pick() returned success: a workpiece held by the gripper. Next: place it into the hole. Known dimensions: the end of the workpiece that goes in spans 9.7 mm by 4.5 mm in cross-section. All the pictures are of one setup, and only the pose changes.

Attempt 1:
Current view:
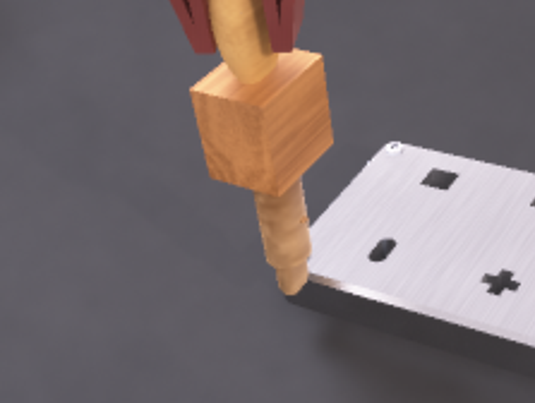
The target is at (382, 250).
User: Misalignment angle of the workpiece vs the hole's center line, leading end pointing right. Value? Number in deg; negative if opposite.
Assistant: 0

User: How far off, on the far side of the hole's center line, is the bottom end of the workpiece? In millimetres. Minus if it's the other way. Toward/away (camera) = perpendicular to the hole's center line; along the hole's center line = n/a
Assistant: -9.6

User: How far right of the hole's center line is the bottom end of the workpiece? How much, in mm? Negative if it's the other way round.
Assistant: -22.6

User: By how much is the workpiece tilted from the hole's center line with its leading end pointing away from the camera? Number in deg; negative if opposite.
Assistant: 0

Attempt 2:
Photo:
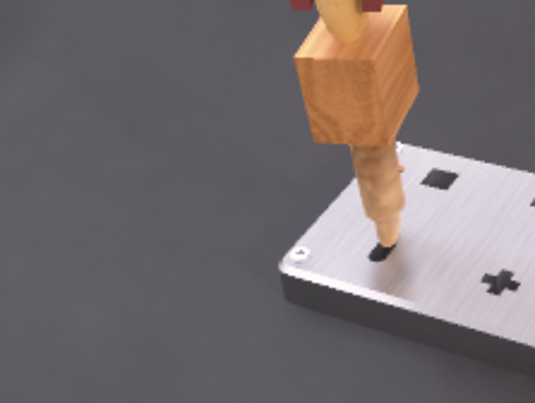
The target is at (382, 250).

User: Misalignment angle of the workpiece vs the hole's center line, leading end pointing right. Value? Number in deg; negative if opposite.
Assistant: 5

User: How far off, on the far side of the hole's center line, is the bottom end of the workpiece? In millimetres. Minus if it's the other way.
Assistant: 4.1

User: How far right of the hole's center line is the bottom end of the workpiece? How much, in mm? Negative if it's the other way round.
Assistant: 2.4

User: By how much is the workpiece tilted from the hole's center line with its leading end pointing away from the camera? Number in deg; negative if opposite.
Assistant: 2

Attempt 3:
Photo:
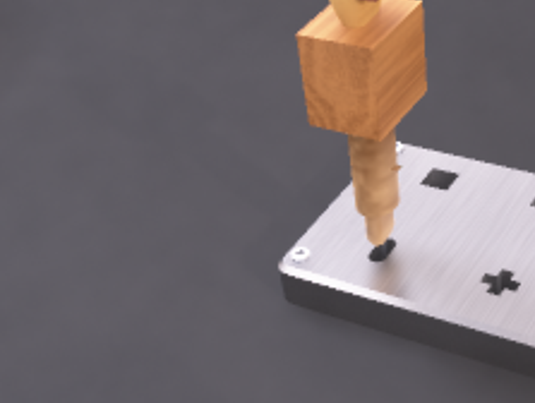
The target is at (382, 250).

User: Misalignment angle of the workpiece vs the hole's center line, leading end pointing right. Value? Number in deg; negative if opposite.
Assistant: 0

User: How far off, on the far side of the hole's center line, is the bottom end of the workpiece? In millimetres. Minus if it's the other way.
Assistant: 0.0

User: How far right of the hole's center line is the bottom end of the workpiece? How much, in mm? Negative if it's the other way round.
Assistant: 0.0

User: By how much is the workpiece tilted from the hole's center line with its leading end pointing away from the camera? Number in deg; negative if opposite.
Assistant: 0

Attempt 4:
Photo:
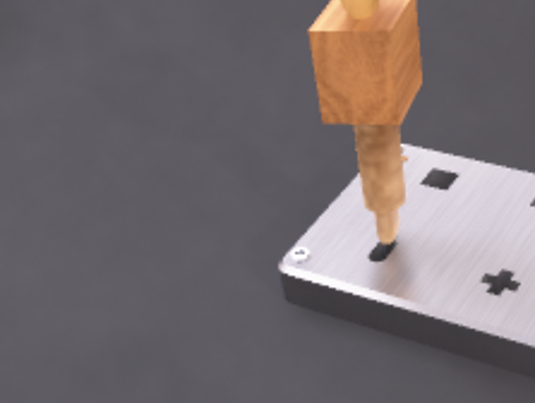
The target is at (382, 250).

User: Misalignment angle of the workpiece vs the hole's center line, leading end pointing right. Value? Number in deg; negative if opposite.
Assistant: 1

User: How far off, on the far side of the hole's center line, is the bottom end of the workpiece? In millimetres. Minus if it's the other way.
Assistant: 3.3

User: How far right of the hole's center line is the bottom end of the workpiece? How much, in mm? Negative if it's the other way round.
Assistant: 2.1

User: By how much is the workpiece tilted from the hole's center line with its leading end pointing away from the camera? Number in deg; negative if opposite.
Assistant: -5
